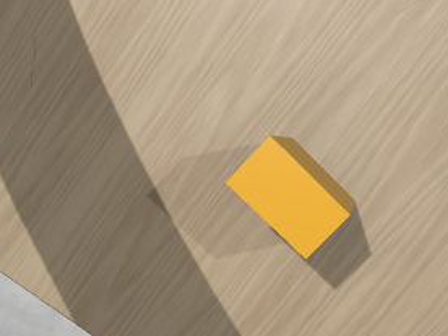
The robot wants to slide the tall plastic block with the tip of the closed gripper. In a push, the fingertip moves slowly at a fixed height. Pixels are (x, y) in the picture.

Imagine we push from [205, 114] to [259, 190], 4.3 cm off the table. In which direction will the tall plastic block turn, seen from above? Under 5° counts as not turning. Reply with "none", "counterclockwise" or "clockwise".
counterclockwise
